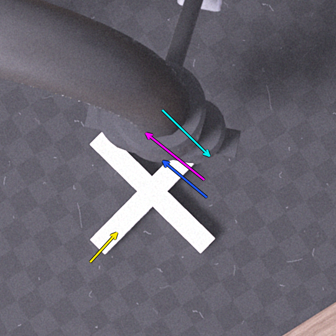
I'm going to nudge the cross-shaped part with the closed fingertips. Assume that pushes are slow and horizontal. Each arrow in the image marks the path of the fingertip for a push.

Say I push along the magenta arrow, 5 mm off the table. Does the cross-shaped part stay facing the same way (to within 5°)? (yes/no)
no
